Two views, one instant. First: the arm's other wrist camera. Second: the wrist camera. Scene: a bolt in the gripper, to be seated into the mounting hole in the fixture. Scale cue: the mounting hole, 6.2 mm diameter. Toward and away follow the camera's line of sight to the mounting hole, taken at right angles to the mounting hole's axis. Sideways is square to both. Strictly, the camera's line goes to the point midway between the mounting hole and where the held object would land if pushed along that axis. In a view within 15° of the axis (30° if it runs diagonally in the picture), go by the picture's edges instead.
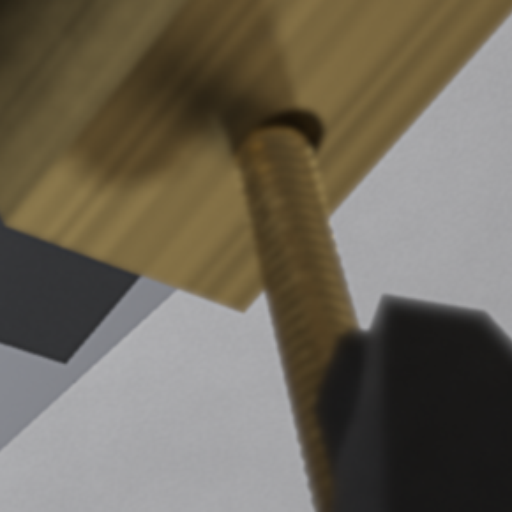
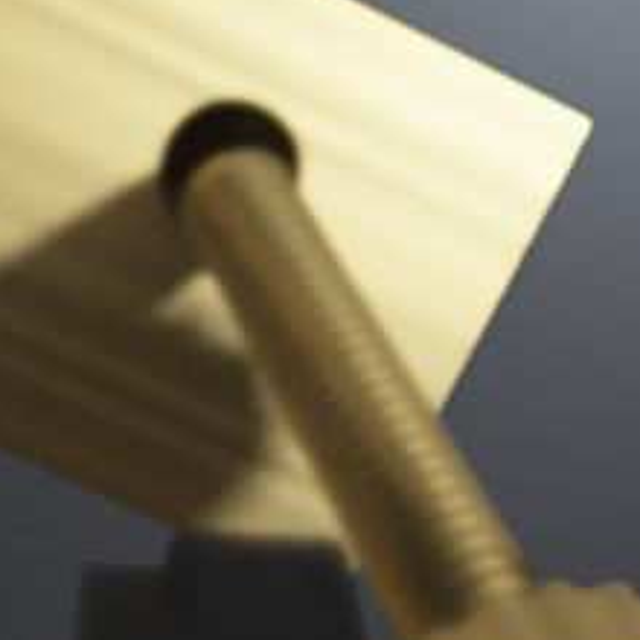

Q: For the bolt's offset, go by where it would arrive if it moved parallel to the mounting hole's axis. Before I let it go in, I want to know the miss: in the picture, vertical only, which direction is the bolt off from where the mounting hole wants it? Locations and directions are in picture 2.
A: Down
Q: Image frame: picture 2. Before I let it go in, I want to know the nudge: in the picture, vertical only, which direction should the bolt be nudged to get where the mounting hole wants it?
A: Up
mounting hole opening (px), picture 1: [282, 145]
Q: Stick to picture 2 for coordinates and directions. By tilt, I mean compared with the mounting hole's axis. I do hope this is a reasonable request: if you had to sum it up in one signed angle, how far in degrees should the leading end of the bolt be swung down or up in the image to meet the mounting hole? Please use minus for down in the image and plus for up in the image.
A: -17°
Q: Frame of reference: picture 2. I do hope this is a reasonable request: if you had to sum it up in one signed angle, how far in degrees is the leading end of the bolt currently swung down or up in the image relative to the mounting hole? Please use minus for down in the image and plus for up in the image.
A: +17°
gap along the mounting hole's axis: 0.8 mm
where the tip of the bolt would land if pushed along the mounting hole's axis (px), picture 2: [233, 196]
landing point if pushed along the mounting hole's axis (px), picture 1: [266, 148]
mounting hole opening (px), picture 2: [230, 169]
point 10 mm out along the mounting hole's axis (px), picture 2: [294, 223]
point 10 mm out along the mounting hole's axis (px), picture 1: [356, 243]
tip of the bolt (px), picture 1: [272, 155]
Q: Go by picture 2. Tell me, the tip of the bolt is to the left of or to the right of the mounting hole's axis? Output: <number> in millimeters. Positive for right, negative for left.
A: 0.1
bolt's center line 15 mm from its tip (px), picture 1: [313, 319]
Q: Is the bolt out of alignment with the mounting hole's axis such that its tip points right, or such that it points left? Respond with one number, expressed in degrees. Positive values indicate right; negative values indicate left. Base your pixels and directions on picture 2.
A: -3
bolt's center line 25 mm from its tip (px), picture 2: [444, 569]
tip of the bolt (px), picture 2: [237, 201]
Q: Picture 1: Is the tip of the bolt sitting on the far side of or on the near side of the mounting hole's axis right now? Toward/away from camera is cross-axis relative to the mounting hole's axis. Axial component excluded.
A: near side
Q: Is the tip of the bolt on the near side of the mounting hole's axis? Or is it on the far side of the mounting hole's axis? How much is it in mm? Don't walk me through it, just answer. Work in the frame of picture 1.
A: near side, 0.7 mm
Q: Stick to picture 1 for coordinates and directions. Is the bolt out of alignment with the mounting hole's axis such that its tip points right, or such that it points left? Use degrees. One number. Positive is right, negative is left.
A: 14
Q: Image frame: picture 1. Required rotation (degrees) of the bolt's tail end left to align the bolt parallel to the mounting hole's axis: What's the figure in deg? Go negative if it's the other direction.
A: -14
